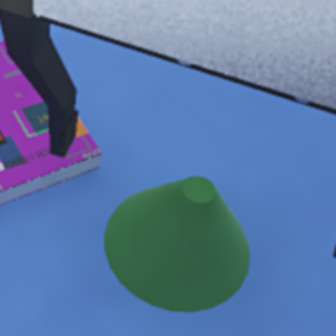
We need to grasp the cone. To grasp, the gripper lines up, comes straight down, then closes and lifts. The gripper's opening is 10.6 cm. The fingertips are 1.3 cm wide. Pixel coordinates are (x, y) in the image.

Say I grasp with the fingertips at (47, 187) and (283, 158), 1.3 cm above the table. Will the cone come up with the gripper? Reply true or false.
false
